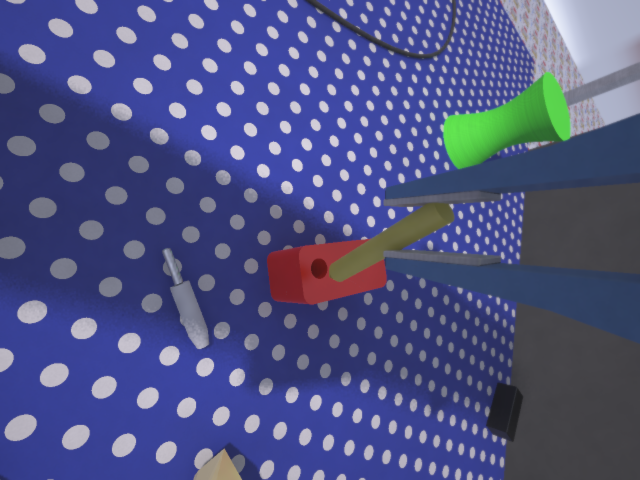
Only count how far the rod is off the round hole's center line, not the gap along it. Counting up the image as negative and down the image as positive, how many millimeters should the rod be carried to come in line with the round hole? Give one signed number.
-4.0 mm
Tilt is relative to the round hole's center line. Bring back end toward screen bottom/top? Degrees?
Toward screen bottom, 18°
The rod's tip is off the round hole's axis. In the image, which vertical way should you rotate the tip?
Up
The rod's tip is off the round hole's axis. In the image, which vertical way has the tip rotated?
Down
